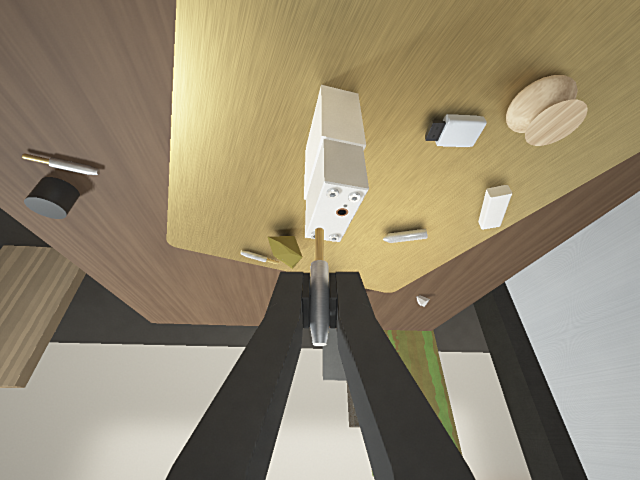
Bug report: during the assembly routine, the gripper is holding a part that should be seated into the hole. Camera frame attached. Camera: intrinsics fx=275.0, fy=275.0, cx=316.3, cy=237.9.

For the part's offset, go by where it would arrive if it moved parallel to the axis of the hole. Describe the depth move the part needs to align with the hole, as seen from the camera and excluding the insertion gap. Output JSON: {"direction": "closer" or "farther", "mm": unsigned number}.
{"direction": "farther", "mm": 10}
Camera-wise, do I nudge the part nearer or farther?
farther
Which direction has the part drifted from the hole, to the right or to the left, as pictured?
It has drifted to the left.
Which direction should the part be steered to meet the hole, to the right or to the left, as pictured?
It should be steered to the right.
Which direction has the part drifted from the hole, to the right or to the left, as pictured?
It has drifted to the left.
